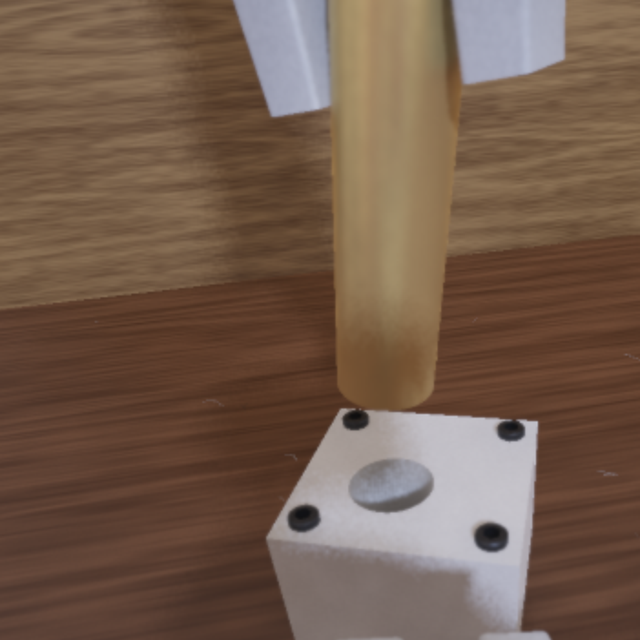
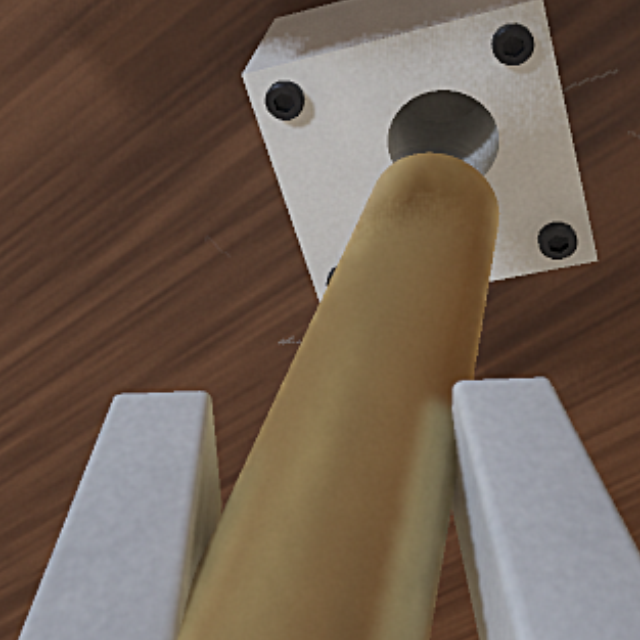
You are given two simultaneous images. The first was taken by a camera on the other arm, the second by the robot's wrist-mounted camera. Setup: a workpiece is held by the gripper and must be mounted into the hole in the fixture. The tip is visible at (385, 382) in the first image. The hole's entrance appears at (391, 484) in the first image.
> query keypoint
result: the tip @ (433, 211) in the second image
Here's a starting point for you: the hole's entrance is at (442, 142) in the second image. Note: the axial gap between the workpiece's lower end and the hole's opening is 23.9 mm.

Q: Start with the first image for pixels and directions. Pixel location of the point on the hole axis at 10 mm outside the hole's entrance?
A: (386, 443)

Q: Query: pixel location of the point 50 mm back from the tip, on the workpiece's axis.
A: (397, 50)

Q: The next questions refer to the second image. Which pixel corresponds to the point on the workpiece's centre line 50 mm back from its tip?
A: (348, 487)

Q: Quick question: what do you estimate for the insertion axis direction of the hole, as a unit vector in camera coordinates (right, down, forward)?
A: [0.12, -0.39, 0.91]

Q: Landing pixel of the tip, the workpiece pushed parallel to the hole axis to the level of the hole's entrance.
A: (433, 141)

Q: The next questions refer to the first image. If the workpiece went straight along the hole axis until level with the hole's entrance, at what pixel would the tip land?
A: (397, 486)

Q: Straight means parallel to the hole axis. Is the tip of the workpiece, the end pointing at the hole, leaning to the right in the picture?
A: No

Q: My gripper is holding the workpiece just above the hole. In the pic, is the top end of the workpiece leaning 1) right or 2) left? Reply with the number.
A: 1

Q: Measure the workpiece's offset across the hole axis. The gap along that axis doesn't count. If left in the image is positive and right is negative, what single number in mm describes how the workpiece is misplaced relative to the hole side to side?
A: -1.1 mm

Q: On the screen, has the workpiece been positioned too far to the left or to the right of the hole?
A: It has been positioned too far to the right.

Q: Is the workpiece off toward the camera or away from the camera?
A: toward the camera

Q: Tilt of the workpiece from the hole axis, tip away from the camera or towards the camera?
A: Away

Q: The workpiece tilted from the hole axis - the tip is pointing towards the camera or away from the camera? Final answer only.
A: Away

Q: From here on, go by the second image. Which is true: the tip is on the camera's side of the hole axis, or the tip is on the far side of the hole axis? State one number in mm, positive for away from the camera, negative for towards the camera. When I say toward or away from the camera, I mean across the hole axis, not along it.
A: -0.2

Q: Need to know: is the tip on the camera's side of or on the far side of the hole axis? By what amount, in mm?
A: Camera's side, 0.2 mm
